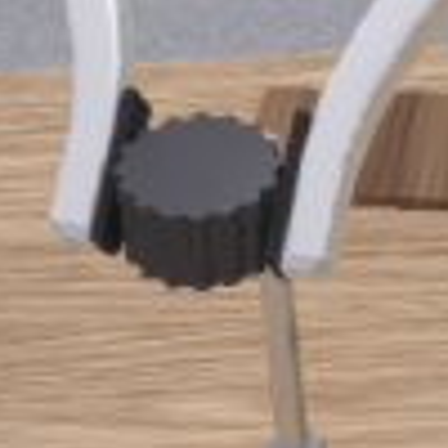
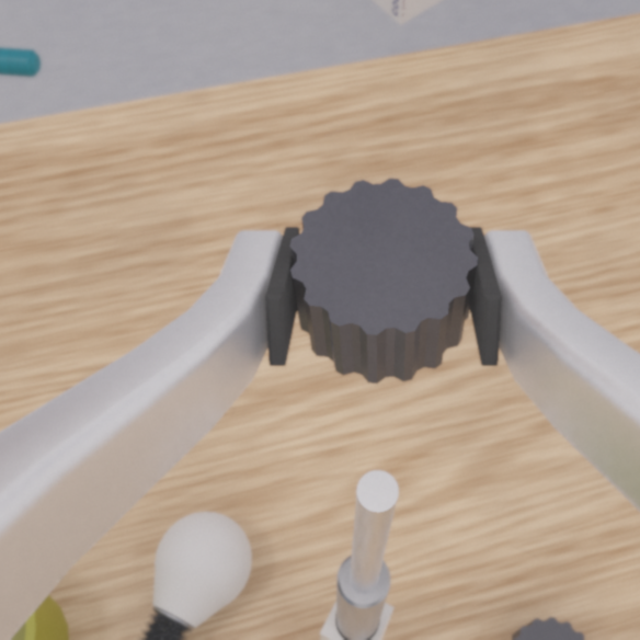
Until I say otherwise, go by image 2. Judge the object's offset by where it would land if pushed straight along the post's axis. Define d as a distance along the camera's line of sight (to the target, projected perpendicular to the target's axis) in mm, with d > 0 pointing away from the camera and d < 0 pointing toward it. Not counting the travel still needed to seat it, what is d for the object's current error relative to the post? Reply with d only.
27
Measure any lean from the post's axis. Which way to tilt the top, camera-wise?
Toward the camera.
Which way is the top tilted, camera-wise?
Away from the camera.
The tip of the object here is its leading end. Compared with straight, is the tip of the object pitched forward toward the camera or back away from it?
The tip is pitched forward toward the camera.
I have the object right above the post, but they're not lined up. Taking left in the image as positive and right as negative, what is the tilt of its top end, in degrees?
3°
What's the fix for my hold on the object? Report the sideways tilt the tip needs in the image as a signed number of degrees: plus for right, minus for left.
-3°
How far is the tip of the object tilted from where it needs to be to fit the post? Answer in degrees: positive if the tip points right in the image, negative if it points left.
+3°
